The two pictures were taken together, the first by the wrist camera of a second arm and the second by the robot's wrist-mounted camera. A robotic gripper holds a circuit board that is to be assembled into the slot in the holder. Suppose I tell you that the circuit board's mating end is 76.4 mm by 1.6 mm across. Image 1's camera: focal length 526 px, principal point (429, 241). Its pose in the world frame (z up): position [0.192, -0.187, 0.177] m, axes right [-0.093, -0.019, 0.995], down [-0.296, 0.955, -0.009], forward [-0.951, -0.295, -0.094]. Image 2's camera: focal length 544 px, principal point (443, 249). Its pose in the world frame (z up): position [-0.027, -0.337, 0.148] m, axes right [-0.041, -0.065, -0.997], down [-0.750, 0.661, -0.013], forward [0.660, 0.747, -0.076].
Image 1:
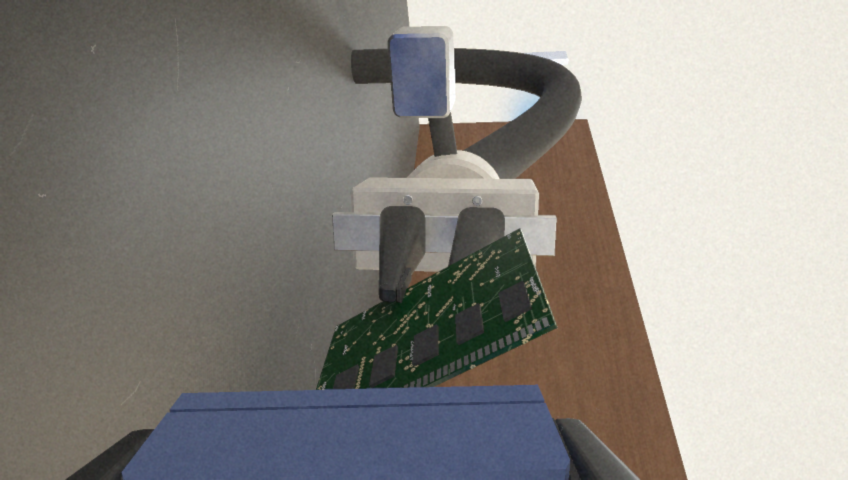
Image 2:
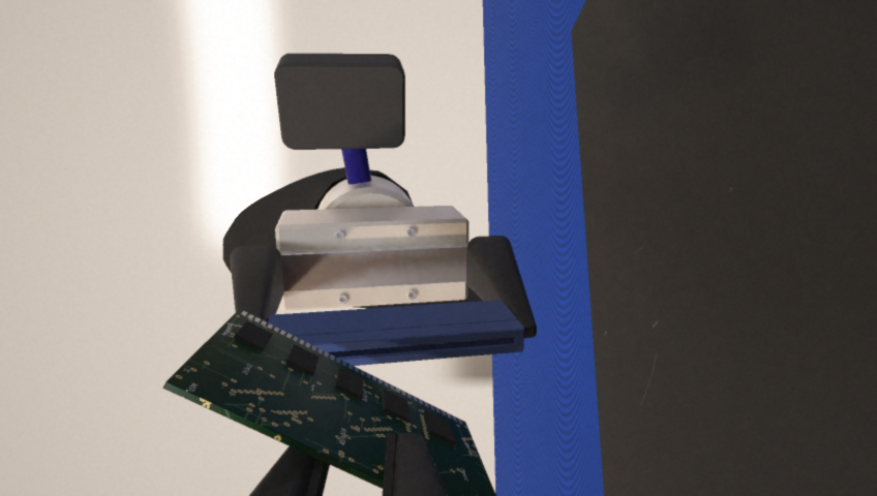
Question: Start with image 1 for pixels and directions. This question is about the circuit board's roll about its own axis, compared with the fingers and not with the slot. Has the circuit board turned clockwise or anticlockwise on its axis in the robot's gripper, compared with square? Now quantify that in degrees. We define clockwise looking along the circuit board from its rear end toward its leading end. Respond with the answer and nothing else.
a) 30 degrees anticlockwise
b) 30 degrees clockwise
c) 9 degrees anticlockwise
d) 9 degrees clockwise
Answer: b
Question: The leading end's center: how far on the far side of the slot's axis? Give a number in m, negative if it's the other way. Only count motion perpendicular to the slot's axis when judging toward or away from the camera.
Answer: 0.0004
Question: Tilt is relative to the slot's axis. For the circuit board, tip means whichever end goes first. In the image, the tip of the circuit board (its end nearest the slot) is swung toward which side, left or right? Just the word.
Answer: left
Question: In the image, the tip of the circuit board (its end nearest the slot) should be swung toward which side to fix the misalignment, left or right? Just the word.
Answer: right
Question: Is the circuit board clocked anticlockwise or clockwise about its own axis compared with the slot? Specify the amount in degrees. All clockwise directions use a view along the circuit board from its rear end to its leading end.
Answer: clockwise, 31 degrees
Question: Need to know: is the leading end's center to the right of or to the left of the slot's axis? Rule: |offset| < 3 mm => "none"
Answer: right
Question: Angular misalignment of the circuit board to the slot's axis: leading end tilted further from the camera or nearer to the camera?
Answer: further
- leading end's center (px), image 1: (419, 391)
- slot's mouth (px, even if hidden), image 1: (362, 403)
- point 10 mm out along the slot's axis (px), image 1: (366, 381)
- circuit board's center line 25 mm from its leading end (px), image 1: (422, 334)
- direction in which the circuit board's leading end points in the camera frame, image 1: [-0.02, 0.41, -0.91]
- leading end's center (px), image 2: (356, 369)
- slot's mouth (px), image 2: (398, 350)
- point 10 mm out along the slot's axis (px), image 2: (402, 365)
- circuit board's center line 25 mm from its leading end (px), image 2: (354, 402)
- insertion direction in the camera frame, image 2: [-0.19, -0.26, 0.95]
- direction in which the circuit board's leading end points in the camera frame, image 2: [-0.14, -0.12, 0.98]
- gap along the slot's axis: 0.0073 m
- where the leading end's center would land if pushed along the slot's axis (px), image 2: (355, 358)
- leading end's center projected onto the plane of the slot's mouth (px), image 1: (419, 408)
